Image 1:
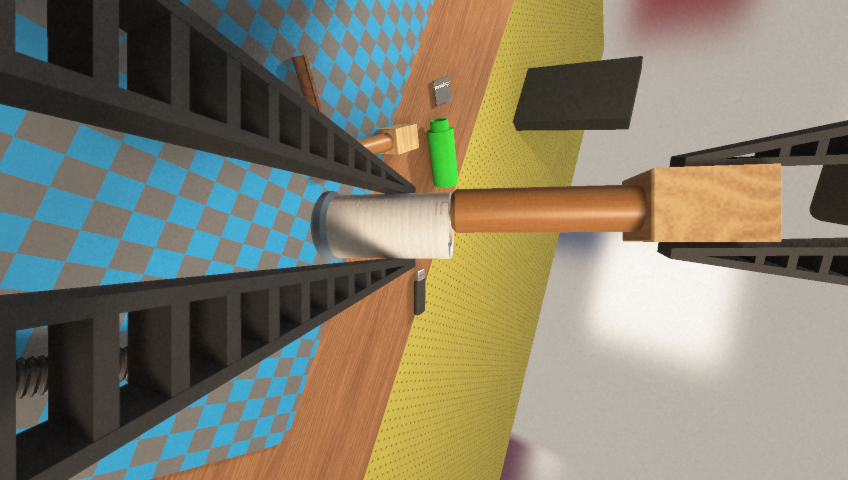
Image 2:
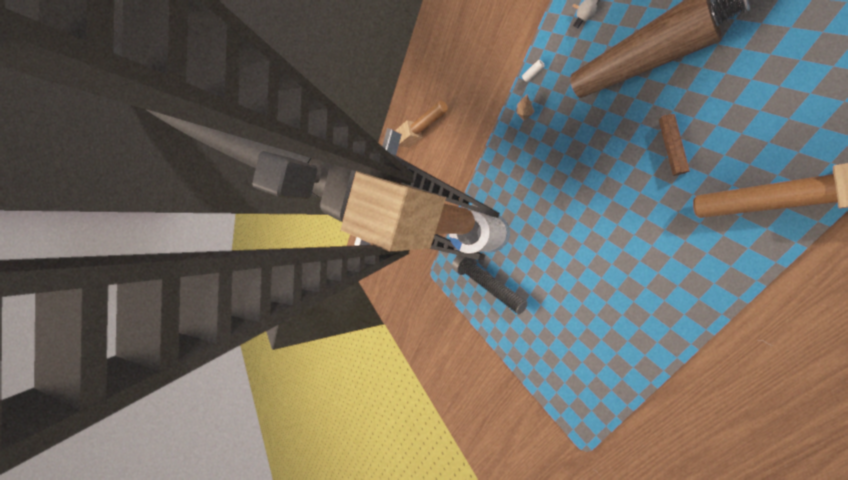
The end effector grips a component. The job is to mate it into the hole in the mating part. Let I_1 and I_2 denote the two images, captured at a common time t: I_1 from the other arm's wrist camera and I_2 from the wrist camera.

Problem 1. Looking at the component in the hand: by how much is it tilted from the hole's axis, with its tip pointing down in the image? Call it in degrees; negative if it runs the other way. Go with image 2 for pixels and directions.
0

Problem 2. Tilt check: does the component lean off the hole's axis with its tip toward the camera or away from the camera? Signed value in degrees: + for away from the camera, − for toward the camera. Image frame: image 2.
0

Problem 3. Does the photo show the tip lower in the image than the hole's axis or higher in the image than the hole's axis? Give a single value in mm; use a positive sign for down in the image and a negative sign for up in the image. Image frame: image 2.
-6

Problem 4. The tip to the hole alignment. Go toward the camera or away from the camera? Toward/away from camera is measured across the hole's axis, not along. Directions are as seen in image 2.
Toward

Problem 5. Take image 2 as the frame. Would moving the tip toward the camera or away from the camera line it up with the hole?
Toward
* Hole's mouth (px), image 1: [450, 225]
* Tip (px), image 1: [451, 211]
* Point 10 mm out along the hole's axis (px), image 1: [479, 225]
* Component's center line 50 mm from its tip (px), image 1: [609, 208]
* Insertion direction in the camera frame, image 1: [-0.99, 0.00, 0.17]
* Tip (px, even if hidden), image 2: [463, 221]
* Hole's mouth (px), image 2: [468, 231]
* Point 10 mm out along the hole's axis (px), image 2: [462, 231]
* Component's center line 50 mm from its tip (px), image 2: [424, 216]
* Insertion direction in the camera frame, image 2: [0.44, -0.01, 0.90]
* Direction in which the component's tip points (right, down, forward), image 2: [0.44, -0.01, 0.90]
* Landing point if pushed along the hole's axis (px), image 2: [463, 221]
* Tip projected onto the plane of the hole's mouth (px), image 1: [449, 211]

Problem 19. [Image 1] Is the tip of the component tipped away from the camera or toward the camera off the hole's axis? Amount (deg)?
0°

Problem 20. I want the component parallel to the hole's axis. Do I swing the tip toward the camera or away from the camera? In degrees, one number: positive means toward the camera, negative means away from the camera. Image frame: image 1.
0
